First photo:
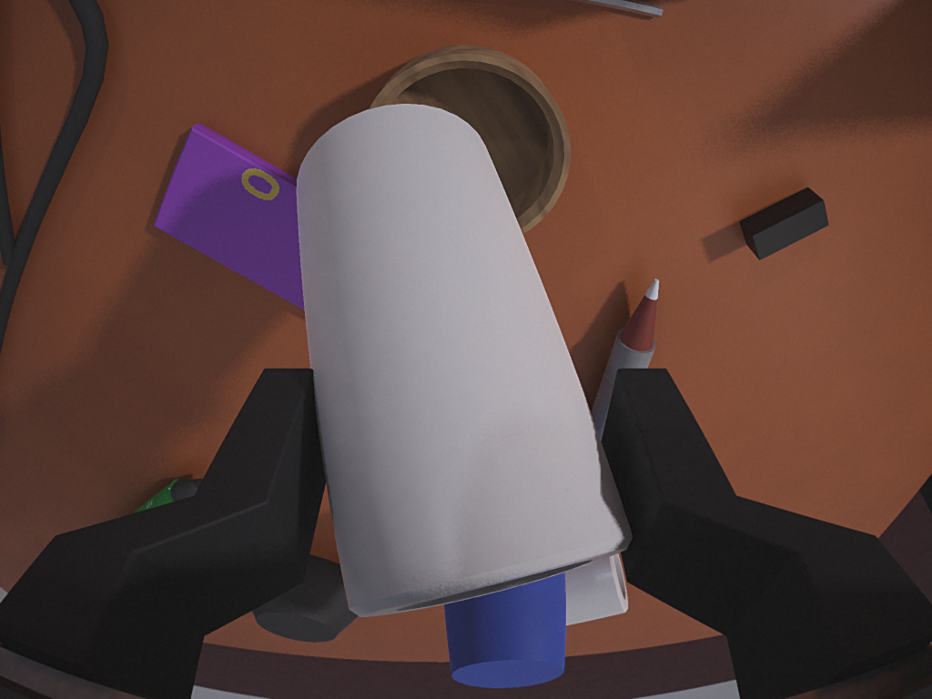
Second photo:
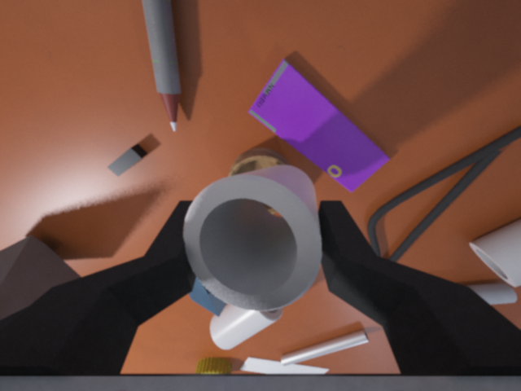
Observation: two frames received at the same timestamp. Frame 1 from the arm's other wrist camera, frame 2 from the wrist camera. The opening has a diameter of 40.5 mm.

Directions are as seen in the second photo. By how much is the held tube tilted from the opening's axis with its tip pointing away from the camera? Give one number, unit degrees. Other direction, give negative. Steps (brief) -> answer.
Tip at (283, 196)
50 mm back along its center line: (266, 219)
If it were straight, that would be at (294, 259)
The difference has a component of 33.5 px towards the camera
At about 1.76 px/mm, that's 33.5 / 1.76 = 19.0 mm
Its tail end leans asin(19.0 / 50) = 22° that way, so its tip points away from the camera
So: +22
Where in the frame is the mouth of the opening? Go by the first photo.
(464, 158)
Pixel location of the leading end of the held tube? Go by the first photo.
(394, 184)
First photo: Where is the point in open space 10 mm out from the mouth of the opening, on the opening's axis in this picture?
(464, 173)
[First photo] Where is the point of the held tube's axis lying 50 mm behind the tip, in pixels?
(448, 409)
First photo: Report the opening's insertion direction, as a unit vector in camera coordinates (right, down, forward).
[0.00, -0.65, 0.76]
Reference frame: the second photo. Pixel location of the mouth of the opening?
(260, 188)
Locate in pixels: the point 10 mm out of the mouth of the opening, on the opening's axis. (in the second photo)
(260, 196)
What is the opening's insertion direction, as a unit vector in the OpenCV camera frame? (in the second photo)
[0.00, -0.53, 0.85]
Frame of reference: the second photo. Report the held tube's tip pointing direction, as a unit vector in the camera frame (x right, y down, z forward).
[0.24, -0.18, 0.96]
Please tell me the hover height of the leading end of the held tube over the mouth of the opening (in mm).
12.3 mm
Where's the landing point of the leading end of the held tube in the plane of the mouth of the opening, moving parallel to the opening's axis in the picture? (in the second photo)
(281, 186)
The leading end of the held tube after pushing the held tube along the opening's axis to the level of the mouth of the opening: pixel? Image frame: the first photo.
(401, 164)
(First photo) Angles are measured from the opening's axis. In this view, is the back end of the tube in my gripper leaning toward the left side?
No
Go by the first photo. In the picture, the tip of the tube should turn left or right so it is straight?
right
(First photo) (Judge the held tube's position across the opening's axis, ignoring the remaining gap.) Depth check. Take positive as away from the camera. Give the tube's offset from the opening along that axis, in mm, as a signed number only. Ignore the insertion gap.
+3.8
